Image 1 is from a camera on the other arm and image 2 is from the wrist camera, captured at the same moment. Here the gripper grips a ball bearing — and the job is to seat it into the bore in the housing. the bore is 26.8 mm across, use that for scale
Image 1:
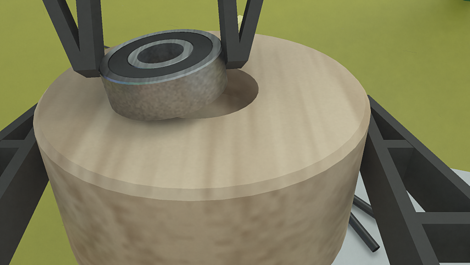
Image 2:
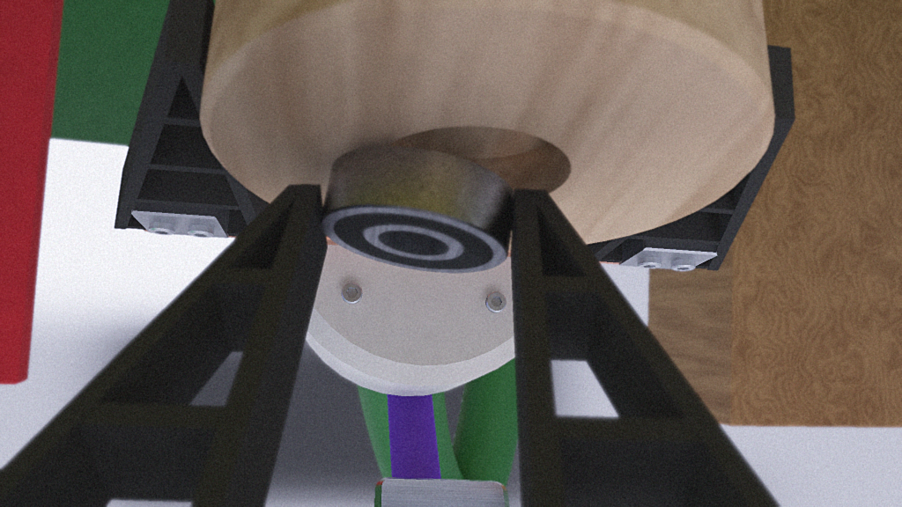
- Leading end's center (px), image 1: x=169, y=87
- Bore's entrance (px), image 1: x=200, y=87
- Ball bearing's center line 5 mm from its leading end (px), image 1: x=164, y=66
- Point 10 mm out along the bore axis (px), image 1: x=198, y=46
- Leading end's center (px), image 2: x=423, y=188
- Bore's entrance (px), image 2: x=473, y=171
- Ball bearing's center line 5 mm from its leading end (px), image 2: x=417, y=221
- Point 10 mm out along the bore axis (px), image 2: x=471, y=239
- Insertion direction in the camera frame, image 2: [0.03, -0.95, 0.32]
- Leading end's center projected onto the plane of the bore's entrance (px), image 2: x=424, y=176
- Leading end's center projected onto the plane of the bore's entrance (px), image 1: x=169, y=94
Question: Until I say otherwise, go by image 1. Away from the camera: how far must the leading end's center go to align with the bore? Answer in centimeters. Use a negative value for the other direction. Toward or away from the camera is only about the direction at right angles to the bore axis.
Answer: 0.2
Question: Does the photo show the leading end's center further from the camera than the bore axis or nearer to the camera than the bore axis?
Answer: Nearer
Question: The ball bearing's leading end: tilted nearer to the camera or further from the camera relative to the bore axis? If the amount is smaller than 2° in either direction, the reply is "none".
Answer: none
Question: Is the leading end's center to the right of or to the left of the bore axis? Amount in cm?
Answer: 0.7 cm left
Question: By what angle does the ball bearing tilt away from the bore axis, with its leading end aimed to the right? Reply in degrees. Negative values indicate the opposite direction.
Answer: 7
